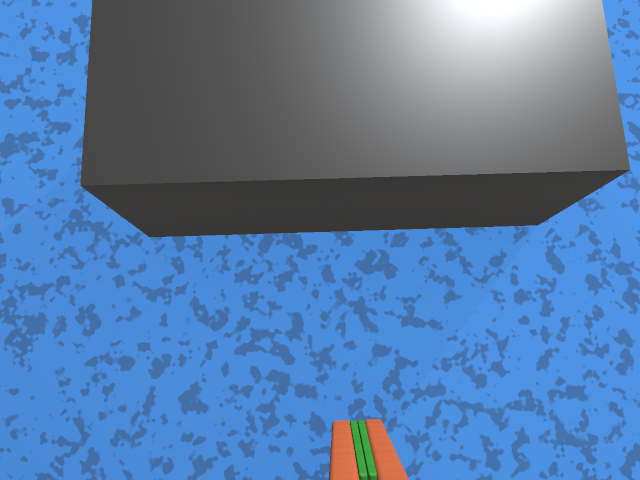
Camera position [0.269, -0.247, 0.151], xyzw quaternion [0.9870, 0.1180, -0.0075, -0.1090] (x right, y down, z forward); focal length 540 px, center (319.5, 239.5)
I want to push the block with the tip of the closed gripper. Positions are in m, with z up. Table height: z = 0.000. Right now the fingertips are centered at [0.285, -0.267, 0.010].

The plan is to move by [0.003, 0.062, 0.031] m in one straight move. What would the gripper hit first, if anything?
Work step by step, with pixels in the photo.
Path of the gripper's tip: [357, 457] to [448, 185]
Height above the table: 0.010 m to 0.041 m
After 0.061 m, a finger hits the block at [459, 181].
Answer: The block
